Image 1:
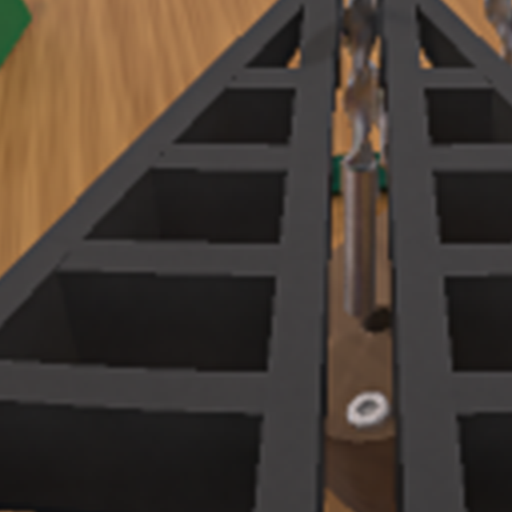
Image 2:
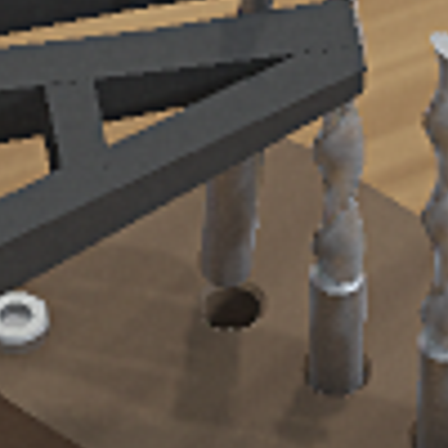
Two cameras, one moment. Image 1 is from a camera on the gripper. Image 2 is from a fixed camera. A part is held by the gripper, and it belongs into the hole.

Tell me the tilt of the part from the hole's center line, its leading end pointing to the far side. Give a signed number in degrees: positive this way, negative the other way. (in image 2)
17
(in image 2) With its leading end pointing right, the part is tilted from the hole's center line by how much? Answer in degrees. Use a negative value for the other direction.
-3
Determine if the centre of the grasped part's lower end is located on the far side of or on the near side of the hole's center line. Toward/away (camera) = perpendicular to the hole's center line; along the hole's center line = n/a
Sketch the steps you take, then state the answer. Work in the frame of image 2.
Image 2: leading end at (225, 266), hole at (231, 304)
Image 1: leading end at (360, 308), hole at (377, 318)
Let g be the gap along the axis, d the offset away from image 2's camera, and s the offset to the right in image 2
s ≈ -0.4 mm
In image 2 it looks 2.8 mm out along the axis: 0.68 g + 0.73 d = 2.8
In image 1 it looks -1.5 mm across the axis (right is positive): -0.89 d + 0.45 s = -1.5
Solving: g = 2.5 mm, d = 1.5 mm
Answer: far side
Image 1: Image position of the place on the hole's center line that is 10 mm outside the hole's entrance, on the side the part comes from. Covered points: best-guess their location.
(354, 263)
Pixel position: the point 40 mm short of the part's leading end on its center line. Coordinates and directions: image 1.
(360, 36)
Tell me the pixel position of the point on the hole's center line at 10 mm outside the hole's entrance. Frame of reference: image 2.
(230, 210)
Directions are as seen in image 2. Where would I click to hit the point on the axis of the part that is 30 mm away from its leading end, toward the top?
(244, 74)
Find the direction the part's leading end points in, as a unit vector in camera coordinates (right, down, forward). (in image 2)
[-0.12, 0.52, 0.85]
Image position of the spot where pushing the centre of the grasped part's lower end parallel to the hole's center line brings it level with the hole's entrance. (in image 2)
(225, 288)
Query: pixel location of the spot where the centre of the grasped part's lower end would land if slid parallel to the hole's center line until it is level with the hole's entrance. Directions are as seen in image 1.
(365, 321)
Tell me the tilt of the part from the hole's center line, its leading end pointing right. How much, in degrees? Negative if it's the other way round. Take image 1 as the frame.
-16
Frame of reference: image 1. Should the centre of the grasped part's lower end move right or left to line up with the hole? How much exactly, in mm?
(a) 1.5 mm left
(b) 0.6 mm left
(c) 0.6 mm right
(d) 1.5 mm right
d
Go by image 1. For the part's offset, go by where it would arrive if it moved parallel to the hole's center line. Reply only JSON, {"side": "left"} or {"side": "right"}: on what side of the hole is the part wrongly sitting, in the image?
{"side": "left"}
